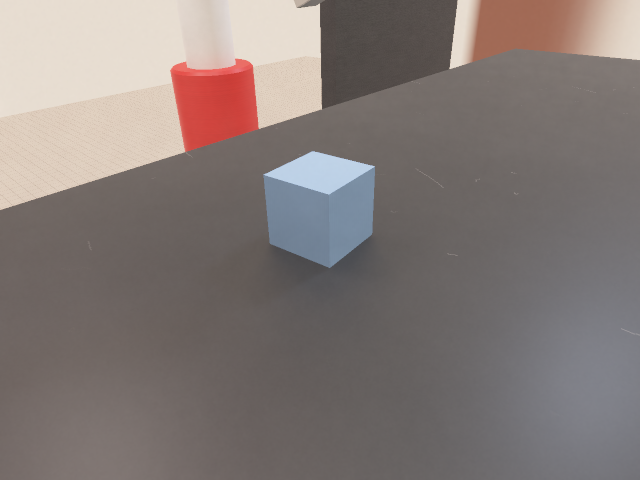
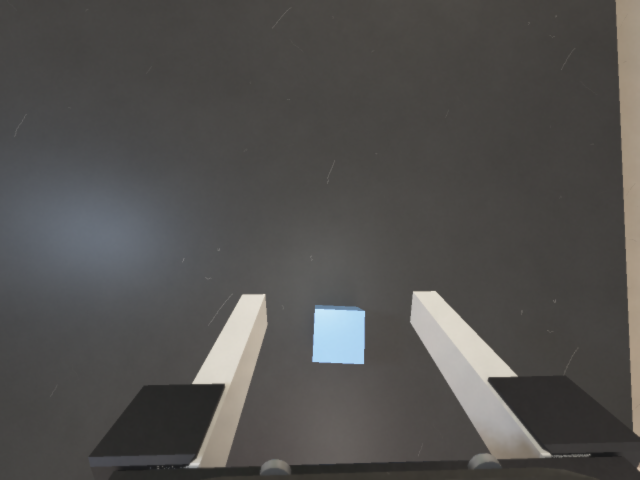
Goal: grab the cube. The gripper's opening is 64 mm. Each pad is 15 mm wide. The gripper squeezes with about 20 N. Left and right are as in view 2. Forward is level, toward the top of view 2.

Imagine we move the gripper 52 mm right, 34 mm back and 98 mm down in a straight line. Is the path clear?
No
